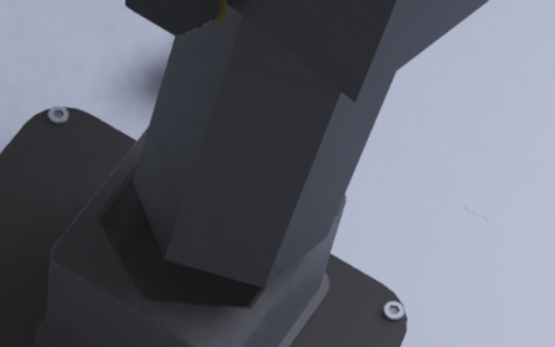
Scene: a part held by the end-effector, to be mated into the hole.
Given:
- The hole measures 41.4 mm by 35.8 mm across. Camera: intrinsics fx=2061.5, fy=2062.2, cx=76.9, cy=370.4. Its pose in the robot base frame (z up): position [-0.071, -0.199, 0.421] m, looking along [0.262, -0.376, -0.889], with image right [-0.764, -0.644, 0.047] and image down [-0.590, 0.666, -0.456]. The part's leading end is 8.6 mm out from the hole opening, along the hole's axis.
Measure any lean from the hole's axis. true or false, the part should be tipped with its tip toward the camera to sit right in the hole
false
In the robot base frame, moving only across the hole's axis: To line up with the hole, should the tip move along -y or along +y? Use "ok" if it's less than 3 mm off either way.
ok
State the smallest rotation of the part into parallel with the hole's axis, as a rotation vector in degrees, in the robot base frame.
[-11, 0, 0]
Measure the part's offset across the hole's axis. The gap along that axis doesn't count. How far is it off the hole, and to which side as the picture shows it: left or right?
5 mm to the right
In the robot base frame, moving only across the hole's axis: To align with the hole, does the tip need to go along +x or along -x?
+x
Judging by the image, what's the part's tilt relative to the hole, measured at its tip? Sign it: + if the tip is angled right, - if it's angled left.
-5°
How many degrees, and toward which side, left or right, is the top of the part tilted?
5 degrees, right
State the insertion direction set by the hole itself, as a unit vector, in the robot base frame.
[0.00, 0.00, -1.00]
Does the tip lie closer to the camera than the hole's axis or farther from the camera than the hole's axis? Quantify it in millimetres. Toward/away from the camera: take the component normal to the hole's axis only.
0 mm
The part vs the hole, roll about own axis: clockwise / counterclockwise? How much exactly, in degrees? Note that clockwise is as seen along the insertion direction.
10 degrees clockwise
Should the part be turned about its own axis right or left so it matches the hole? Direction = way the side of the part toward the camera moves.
right
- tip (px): (229, 208)
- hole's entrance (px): (200, 225)
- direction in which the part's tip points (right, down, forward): [-0.17, 0.58, 0.80]
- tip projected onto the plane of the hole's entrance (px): (225, 230)
